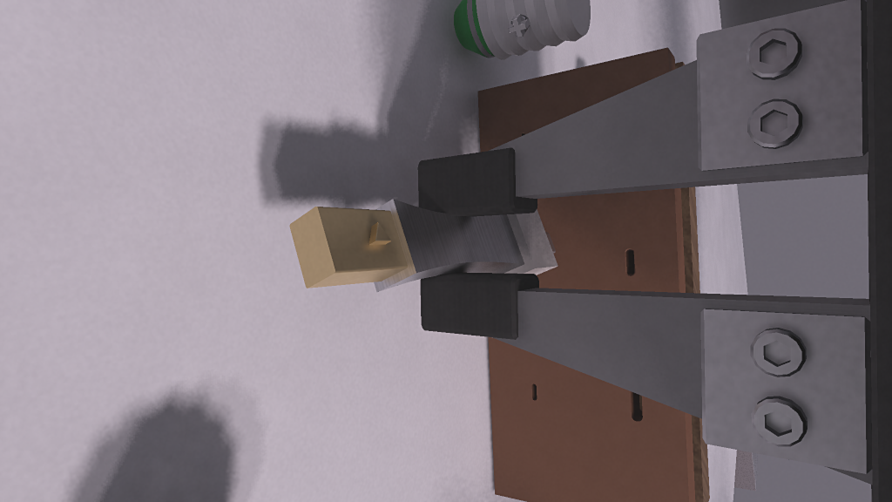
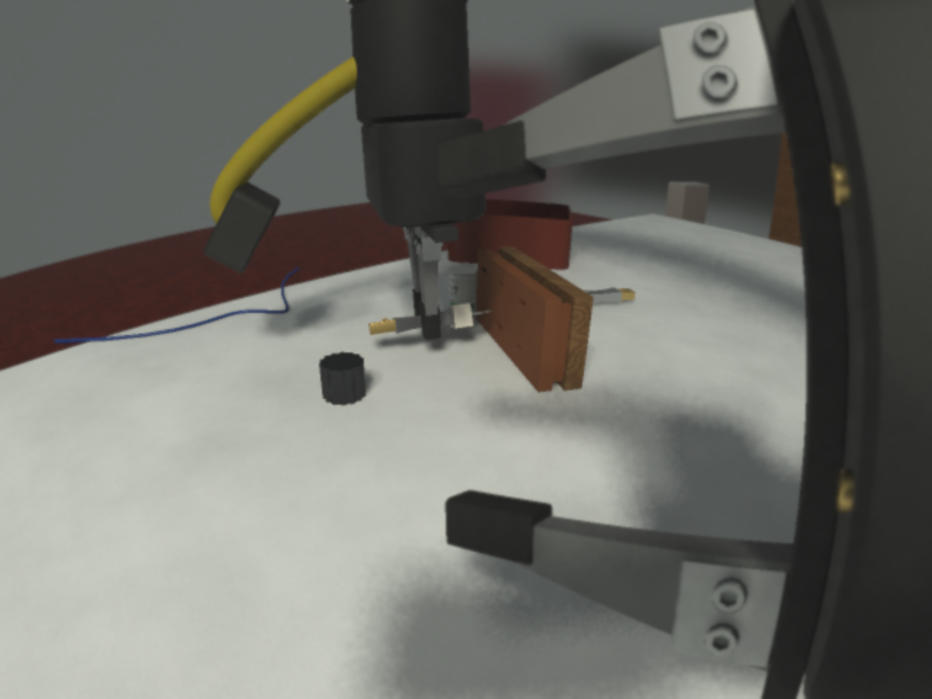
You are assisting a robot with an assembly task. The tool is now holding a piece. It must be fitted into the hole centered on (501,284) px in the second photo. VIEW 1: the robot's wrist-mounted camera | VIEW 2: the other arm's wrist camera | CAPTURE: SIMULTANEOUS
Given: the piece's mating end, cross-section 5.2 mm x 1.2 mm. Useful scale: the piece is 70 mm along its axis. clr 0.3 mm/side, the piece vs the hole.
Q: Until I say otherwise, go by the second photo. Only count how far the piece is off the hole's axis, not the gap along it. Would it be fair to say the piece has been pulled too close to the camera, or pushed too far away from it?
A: pushed
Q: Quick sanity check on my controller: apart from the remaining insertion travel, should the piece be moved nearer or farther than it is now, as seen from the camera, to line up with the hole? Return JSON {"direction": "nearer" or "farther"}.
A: {"direction": "nearer"}
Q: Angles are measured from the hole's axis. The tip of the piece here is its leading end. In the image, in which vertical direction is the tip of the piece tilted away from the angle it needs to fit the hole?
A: Up
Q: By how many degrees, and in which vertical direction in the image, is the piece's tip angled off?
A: 4° up
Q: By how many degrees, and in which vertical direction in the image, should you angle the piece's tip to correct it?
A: 4° down
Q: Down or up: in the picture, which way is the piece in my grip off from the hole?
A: down
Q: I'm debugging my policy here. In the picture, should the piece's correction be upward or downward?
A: Upward
